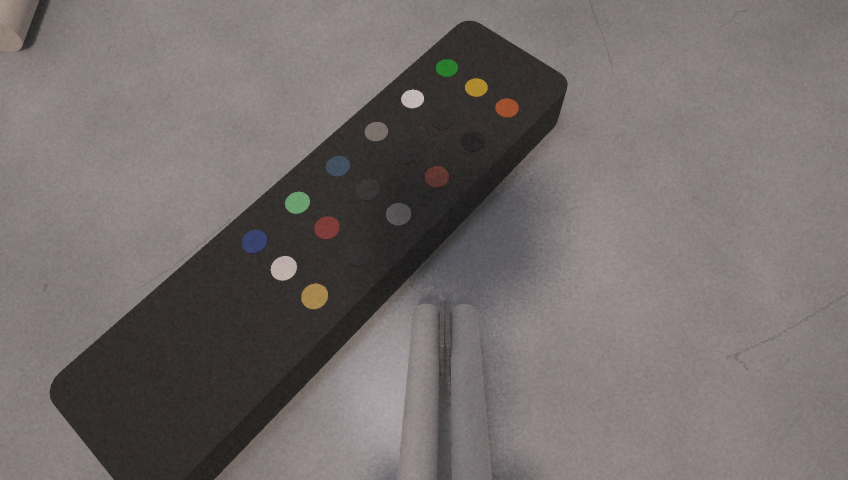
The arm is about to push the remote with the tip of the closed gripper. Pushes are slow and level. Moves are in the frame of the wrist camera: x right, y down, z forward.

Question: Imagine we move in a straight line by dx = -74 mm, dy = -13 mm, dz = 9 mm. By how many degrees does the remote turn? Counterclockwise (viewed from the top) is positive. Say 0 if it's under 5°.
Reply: -31

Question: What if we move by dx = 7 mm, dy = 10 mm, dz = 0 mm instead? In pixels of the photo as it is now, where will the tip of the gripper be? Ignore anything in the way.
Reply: [470, 354]

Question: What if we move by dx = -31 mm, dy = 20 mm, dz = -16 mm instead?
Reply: [317, 410]

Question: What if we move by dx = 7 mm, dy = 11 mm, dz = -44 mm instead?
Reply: [491, 406]
